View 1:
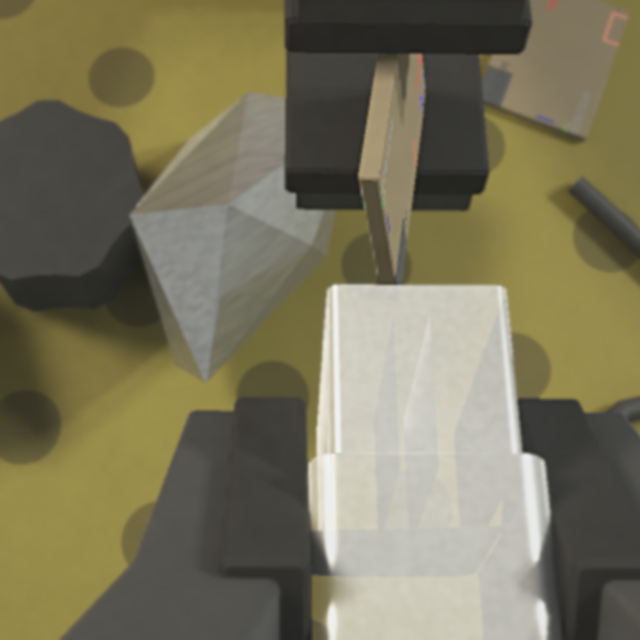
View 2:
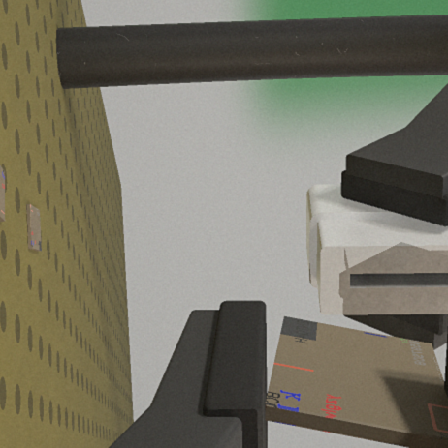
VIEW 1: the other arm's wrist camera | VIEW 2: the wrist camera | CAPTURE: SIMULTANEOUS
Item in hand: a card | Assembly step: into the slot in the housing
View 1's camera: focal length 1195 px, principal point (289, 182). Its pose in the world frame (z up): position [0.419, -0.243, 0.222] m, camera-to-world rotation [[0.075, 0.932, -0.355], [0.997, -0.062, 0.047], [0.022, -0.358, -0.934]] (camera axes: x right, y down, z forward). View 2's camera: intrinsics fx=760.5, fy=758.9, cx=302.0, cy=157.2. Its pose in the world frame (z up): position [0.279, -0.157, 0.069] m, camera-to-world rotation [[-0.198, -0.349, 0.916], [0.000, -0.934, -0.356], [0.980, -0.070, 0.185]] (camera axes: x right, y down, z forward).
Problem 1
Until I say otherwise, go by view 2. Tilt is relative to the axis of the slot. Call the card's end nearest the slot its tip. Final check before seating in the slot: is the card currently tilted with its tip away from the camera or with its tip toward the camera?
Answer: It is tilted with its tip 10° away from the camera.

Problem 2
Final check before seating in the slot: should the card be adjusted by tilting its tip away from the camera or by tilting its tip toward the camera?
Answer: It should be adjusted by tilting its tip 10° toward the camera.

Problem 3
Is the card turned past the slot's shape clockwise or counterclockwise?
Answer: clockwise

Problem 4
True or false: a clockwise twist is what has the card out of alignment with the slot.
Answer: True

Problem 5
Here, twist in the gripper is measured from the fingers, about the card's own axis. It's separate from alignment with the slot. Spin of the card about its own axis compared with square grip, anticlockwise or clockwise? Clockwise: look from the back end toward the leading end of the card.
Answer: clockwise

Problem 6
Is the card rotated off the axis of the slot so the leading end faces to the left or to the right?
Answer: right

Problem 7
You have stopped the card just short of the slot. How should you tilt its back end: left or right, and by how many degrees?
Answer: Right, 2°

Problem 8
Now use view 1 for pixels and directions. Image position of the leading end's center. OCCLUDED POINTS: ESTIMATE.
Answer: (380, 244)

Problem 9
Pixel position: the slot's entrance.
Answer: (399, 371)

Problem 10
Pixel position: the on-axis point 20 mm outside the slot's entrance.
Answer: (390, 182)

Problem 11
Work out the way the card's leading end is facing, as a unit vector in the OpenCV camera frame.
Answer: [-0.16, 0.81, -0.57]

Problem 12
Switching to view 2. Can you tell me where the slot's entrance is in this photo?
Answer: (416, 280)

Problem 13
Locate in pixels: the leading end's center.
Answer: (356, 335)

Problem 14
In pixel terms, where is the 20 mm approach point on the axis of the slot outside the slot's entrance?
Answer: (438, 334)

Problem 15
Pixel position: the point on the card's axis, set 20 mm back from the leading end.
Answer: (359, 388)

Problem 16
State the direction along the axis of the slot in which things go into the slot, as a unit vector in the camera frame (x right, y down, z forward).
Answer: [-0.03, -0.28, 0.96]

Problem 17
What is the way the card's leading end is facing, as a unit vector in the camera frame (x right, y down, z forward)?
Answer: [0.05, -0.12, 0.99]

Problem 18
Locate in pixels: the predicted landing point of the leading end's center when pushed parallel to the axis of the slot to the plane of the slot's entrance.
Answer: (346, 281)

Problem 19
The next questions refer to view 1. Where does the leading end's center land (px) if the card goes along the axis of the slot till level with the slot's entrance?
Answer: (387, 420)
